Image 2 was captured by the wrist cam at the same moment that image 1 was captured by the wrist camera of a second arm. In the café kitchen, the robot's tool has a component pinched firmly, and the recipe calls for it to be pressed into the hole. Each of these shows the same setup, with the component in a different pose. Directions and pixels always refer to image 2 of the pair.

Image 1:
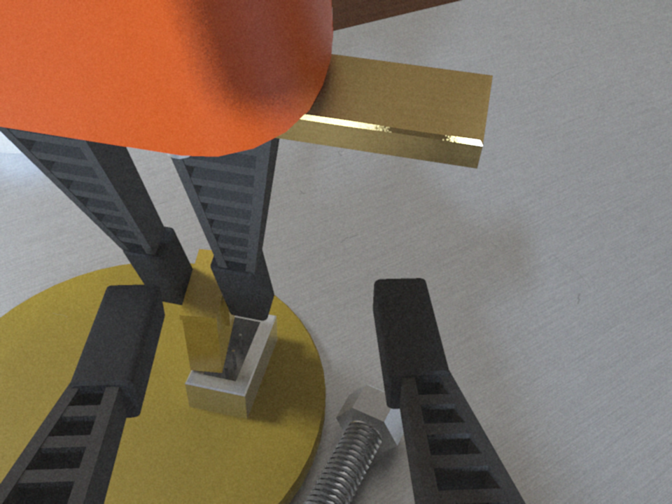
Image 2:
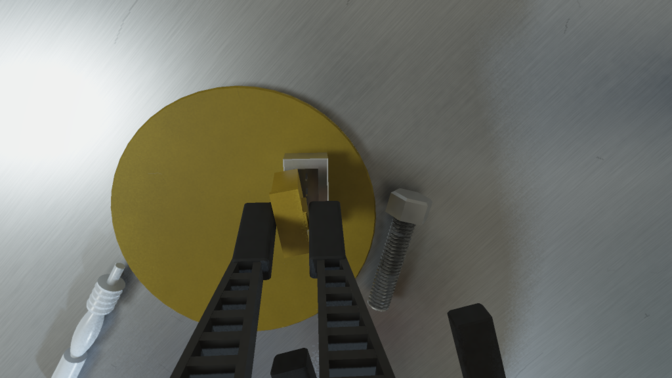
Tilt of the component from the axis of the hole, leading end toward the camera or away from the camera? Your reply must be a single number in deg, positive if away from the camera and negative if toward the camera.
-2
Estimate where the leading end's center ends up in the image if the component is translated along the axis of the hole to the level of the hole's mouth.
(291, 196)

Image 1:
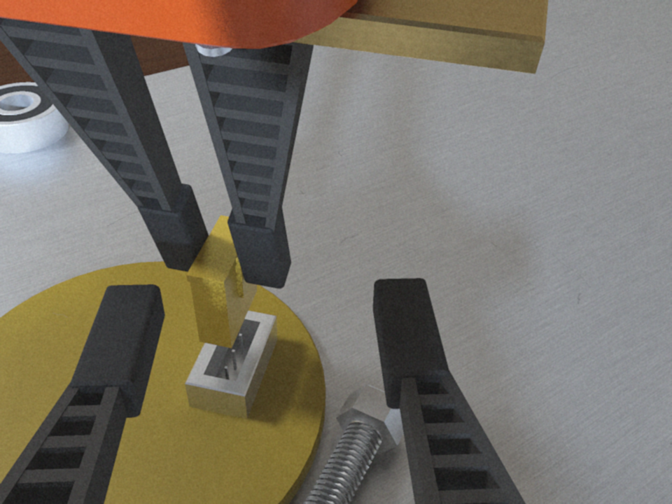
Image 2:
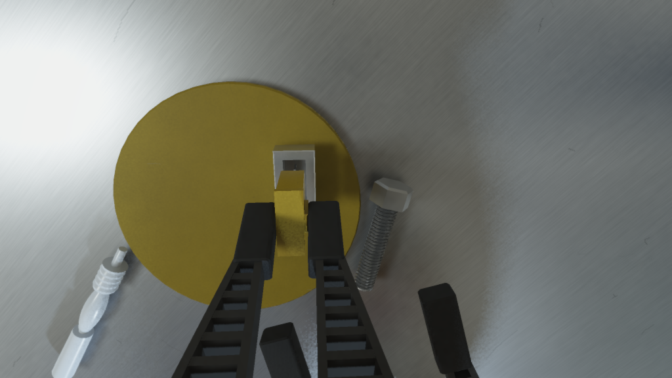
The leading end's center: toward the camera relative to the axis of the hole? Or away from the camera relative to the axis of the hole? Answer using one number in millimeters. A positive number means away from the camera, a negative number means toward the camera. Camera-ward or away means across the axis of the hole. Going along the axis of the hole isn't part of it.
0.1
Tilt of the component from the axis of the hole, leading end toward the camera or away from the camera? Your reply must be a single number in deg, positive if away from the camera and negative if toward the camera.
0
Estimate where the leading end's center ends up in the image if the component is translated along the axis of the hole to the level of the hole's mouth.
(295, 185)

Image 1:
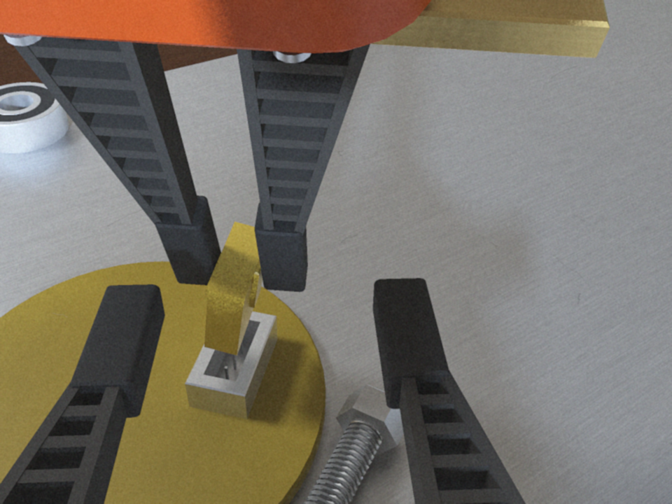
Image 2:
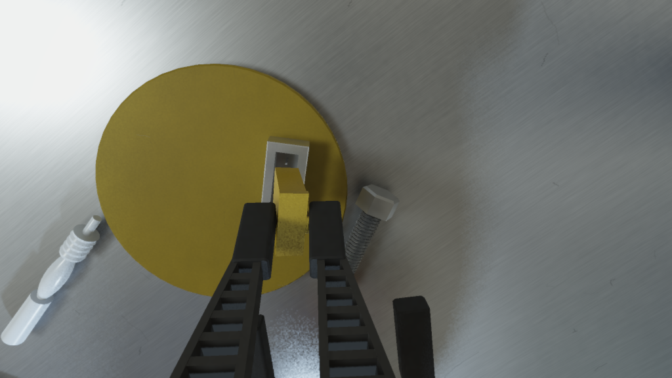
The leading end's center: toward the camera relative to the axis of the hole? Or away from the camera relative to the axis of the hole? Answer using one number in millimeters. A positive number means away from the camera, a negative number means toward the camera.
1.2
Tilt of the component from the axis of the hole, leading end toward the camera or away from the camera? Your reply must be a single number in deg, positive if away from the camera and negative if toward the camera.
-3
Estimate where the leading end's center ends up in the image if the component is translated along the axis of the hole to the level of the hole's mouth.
(287, 182)

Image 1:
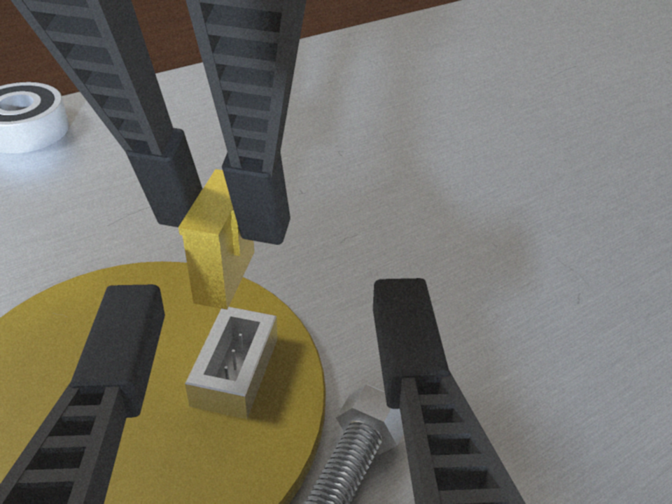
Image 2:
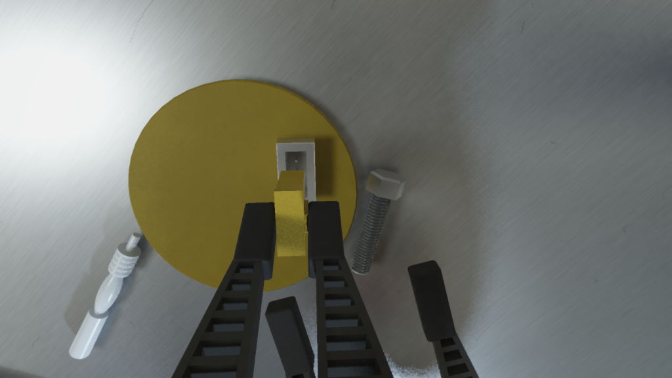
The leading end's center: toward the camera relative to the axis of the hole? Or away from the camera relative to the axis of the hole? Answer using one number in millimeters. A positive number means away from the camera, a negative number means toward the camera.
0.0
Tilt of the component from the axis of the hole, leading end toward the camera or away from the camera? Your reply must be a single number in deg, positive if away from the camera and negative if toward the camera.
0
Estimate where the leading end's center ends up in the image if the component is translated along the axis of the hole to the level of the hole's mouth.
(296, 175)

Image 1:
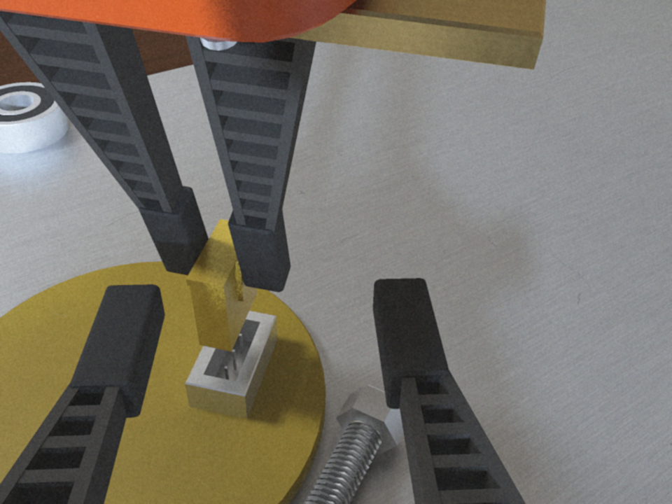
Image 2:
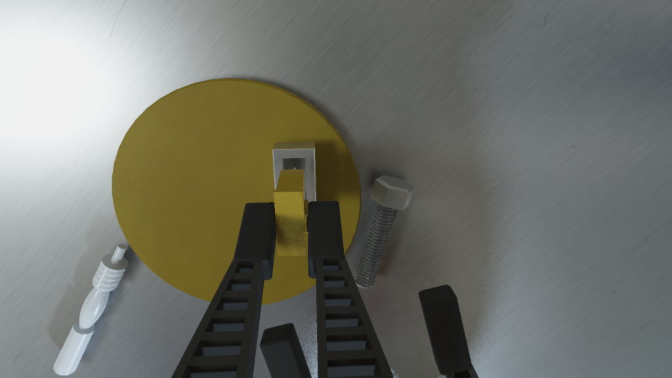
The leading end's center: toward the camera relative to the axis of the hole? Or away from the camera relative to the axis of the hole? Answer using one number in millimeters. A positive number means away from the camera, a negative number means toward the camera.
0.3
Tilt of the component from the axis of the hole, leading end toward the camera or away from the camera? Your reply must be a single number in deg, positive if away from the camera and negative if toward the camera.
0
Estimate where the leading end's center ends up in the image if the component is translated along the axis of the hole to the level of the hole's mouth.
(295, 184)
